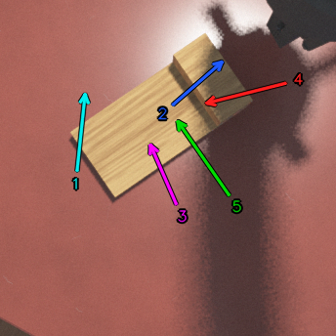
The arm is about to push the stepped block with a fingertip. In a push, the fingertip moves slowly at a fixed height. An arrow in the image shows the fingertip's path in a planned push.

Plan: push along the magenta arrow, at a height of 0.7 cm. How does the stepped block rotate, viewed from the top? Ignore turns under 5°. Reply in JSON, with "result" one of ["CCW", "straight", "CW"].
{"result": "CW"}
